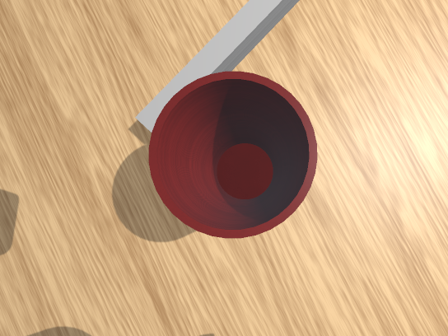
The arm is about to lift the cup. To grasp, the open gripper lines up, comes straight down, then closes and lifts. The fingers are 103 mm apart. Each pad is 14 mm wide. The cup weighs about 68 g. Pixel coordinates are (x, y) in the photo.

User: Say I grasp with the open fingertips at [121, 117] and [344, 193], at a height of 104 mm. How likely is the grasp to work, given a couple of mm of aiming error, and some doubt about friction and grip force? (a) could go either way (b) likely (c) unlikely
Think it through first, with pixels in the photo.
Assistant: Way in: clear.
The fingers overlap it by 4 mm from their tips.
Width at the pads: 71 mm
Once gripped, the pads press on it head-on.
Weight: about 68 g
Center of mass: [241, 165], 3 mm horizontally from the middle of where it's gripped
The pads can hold that.
Answer: b
